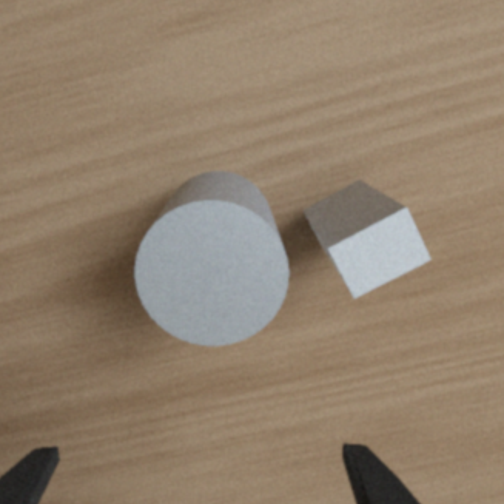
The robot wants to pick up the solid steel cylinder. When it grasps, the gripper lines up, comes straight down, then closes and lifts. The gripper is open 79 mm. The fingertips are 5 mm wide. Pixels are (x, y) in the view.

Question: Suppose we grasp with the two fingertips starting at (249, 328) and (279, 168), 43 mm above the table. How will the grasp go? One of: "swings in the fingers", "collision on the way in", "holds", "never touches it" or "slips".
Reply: slips
